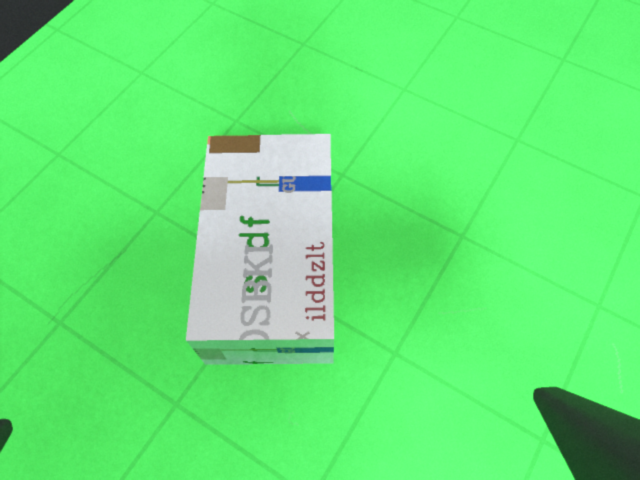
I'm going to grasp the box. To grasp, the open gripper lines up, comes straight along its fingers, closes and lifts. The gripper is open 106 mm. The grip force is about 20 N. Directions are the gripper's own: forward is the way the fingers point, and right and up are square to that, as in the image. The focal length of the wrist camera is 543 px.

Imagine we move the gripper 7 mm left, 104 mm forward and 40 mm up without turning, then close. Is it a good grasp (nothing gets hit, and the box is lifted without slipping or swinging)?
No.
